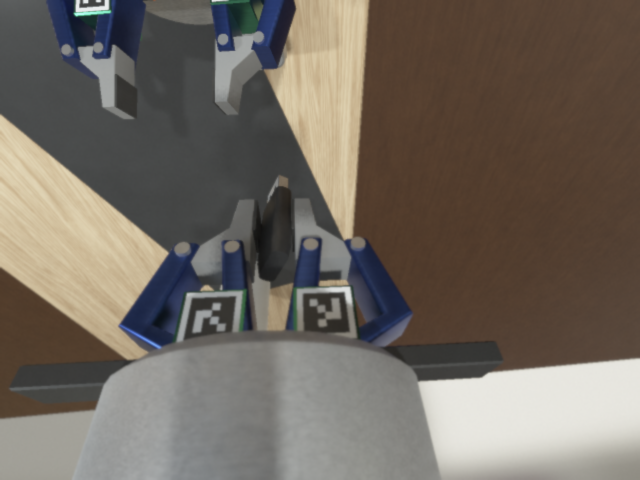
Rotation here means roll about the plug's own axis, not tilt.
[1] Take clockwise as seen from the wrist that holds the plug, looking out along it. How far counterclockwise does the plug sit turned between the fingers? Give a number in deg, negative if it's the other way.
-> -27.2

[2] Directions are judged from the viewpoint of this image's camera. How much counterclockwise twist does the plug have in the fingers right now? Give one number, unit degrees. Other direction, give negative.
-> -27.2

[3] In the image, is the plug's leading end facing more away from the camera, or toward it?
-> Away

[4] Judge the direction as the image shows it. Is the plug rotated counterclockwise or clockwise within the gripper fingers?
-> Clockwise

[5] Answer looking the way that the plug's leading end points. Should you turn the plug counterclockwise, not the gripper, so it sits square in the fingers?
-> Yes
